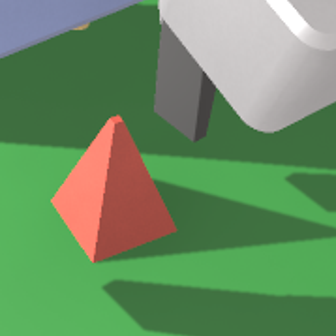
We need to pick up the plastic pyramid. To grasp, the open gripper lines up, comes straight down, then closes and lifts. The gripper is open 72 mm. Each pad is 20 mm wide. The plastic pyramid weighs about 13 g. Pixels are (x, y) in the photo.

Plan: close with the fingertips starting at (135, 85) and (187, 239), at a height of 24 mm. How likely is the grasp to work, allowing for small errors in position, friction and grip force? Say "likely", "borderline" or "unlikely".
borderline
